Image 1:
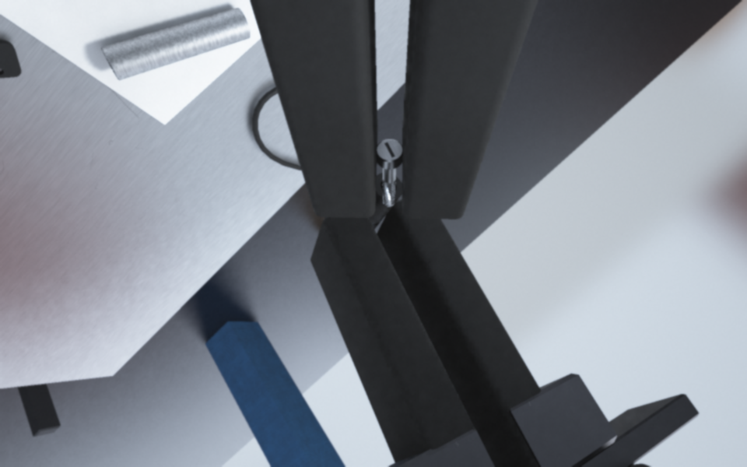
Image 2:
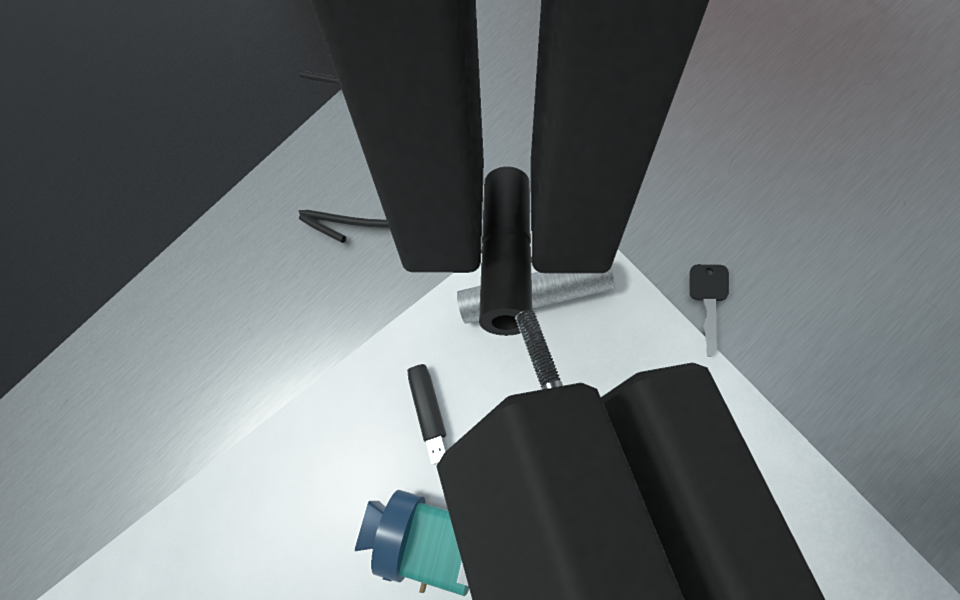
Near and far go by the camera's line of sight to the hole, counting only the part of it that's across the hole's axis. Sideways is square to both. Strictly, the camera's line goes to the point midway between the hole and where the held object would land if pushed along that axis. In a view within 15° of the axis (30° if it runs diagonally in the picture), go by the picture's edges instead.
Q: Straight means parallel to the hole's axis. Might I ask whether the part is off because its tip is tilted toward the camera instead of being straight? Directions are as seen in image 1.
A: No
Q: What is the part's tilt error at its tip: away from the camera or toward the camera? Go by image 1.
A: The tip is off by 11° away from the camera.
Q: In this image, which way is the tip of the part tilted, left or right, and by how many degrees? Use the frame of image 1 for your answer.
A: Right, 17 degrees
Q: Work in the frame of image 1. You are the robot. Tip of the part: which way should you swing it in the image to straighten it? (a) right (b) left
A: b
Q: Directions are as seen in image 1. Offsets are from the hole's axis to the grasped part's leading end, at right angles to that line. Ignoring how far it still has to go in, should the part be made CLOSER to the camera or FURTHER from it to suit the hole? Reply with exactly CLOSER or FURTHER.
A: FURTHER
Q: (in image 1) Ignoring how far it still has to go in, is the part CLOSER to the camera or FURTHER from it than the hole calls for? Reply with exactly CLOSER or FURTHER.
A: CLOSER
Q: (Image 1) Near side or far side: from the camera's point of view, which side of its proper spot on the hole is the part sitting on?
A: Near side
